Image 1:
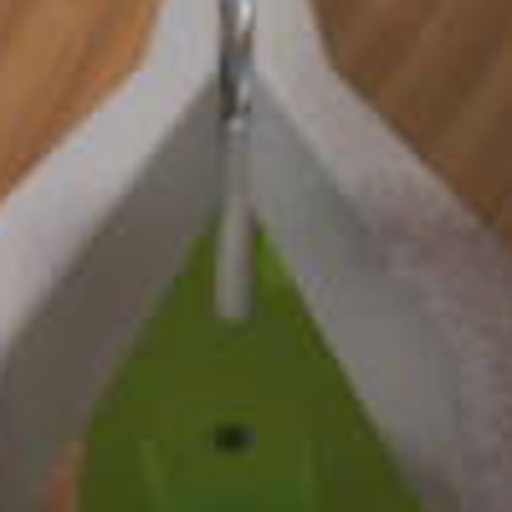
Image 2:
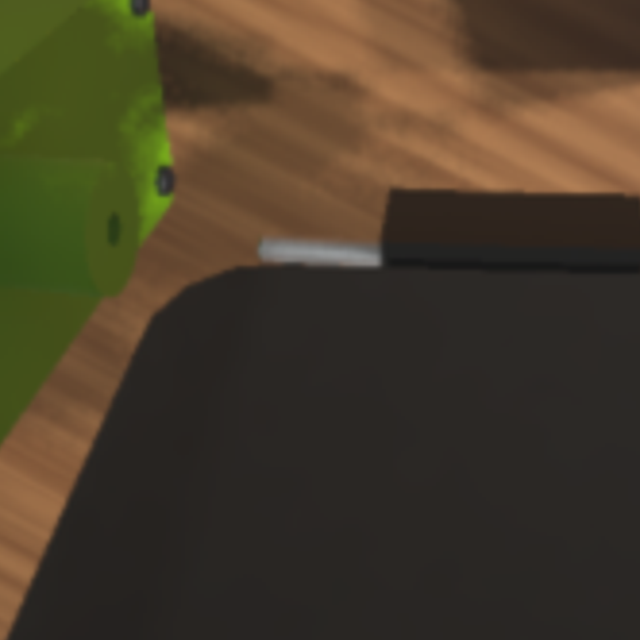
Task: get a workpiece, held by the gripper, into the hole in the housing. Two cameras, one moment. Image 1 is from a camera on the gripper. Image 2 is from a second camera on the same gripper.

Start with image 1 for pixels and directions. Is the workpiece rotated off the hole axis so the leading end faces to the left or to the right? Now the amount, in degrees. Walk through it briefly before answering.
Leading end at [232, 313]
30 mm back along its center line: [236, 43]
If it were straight, that would be at [215, 60]
The difference has a component of 22.1 px to the right
At about 11.83 px/mm, that's 22.1 / 11.83 = 1.9 mm
Its back end leans asin(1.9 / 30) = 4° that way, so its leading end points to the left
Answer: left, 4°

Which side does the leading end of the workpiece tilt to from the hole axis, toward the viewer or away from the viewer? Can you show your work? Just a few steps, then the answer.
If it were straight, the workpiece would be seen about 45° from end-on
It's seen about 50° from end-on
Its back end leans 50 - 45 = 5° away from the viewer, so its leading end points toward the viewer
Answer: toward
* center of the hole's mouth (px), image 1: [231, 438]
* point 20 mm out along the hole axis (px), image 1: [220, 301]
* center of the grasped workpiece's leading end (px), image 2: [260, 247]
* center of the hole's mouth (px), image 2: [114, 229]
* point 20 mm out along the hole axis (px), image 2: [273, 240]
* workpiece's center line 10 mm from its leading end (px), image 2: [346, 251]
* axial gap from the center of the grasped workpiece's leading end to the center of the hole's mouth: 18.4 mm
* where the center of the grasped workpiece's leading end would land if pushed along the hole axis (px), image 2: [115, 237]
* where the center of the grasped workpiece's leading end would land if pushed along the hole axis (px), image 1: [241, 437]
